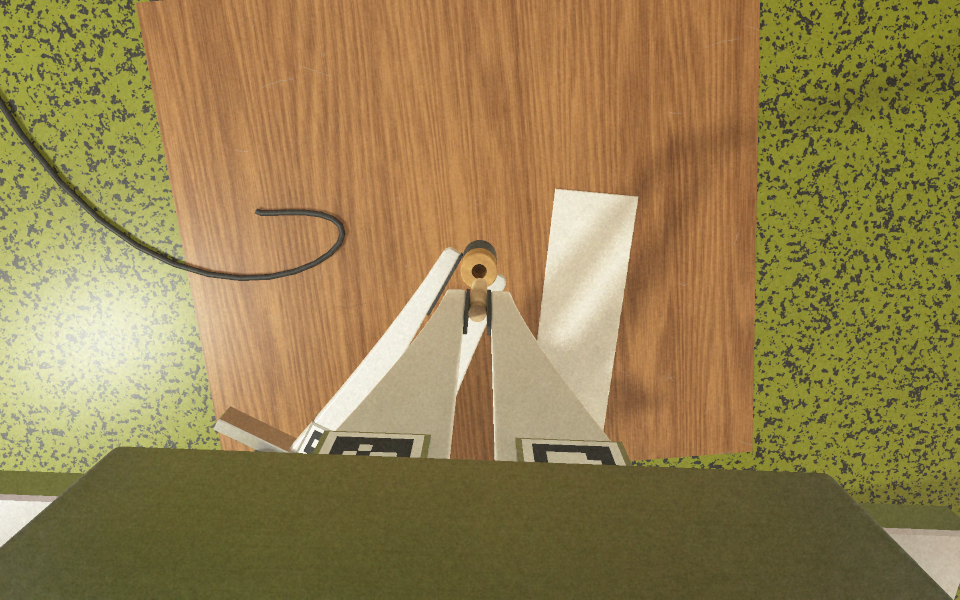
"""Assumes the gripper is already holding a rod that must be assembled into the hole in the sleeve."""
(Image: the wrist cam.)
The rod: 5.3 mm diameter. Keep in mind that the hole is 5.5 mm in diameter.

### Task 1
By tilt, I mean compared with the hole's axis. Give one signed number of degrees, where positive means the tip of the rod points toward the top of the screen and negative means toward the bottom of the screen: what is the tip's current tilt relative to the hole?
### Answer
2
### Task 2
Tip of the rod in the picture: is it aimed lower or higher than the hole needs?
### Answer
higher
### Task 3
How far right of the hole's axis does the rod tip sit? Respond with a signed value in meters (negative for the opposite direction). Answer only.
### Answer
0.0004
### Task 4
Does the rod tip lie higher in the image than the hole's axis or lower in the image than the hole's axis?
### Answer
lower
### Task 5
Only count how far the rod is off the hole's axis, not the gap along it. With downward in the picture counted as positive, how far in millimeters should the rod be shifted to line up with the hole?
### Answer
-1.3 mm
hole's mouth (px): (479, 271)
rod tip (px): (479, 285)
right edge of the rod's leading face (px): (487, 285)
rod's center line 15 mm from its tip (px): (478, 299)
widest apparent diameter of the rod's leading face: 16 px
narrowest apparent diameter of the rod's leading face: 15 px
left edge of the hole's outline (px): (471, 271)
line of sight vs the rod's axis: 17°
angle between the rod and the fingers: 2°
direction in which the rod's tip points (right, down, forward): [0.03, -0.32, 0.95]
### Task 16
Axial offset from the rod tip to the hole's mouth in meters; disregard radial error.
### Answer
Unclear when looking along the axis: roughly 0.0080 to 0.0300 m. A look from the side would settle it.
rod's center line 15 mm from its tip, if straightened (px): (479, 298)
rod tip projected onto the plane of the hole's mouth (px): (480, 274)
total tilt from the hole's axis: 2°
